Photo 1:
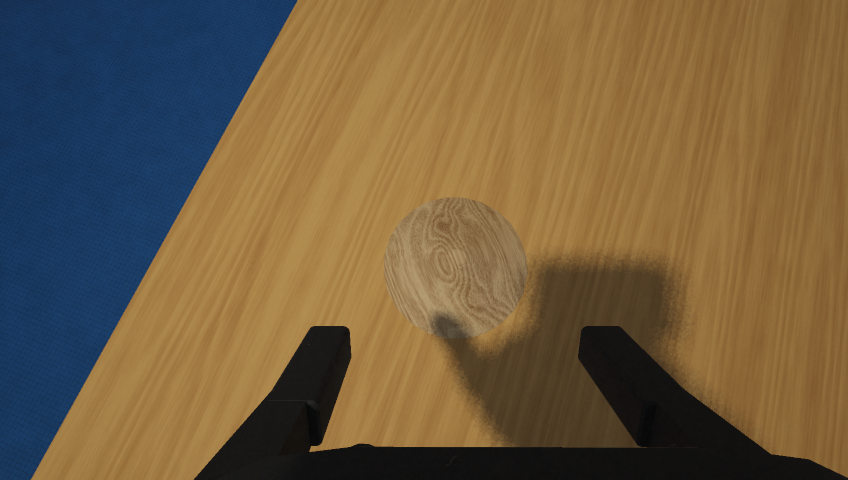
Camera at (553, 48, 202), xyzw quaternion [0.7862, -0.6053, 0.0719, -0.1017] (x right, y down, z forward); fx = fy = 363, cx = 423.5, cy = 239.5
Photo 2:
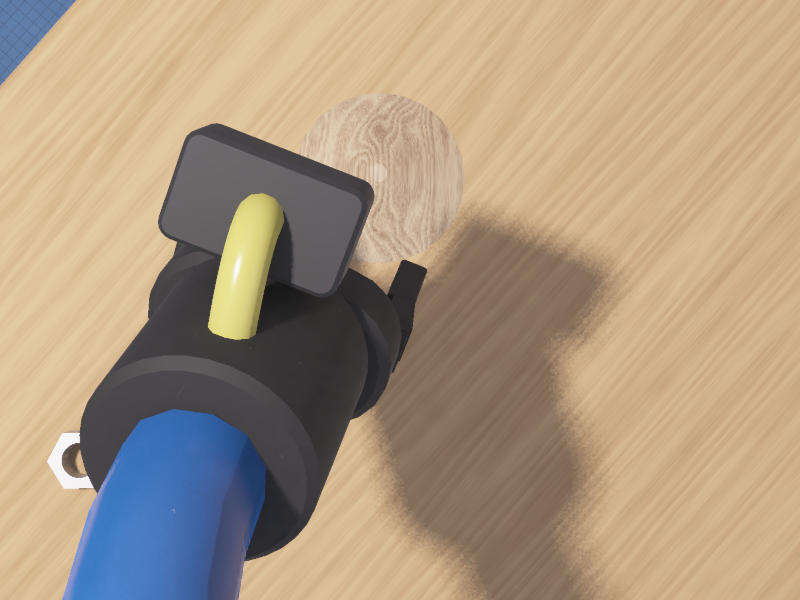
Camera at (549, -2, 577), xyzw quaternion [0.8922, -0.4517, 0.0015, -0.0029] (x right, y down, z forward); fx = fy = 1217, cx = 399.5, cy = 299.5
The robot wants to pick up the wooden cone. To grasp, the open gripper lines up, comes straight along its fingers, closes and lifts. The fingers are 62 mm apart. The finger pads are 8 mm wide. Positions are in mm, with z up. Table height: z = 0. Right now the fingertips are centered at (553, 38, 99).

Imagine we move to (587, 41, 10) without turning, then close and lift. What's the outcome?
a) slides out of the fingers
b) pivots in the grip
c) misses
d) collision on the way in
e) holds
a

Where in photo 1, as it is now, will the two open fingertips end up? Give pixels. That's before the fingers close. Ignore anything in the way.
(398, 273) and (515, 272)

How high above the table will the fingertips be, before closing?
10 mm

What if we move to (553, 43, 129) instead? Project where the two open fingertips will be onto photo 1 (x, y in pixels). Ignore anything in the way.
(292, 340) and (613, 340)
